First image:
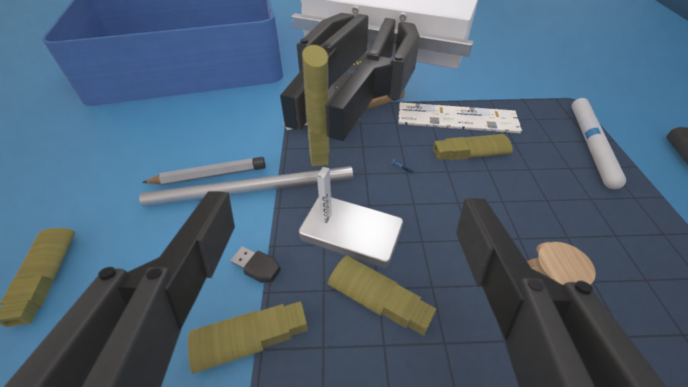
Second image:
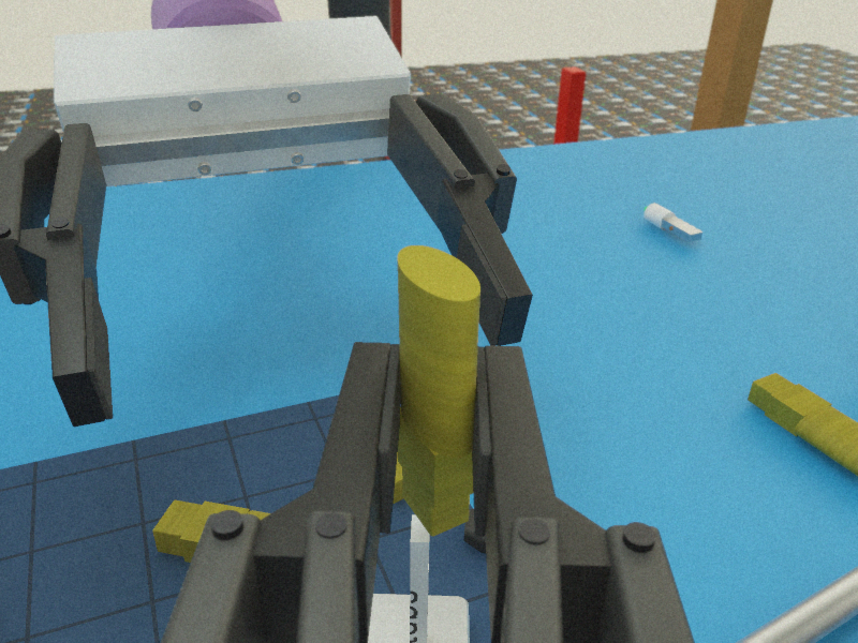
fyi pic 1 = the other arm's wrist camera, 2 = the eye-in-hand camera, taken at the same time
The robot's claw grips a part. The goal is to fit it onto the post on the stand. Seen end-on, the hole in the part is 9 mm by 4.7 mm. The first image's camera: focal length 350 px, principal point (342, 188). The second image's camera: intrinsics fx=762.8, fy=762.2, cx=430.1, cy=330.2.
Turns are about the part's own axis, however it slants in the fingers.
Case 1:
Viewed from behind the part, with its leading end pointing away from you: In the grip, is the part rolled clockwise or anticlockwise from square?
anticlockwise
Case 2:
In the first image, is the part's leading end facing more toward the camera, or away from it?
away
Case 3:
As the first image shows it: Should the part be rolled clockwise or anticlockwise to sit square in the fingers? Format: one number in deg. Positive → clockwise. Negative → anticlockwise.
30.7
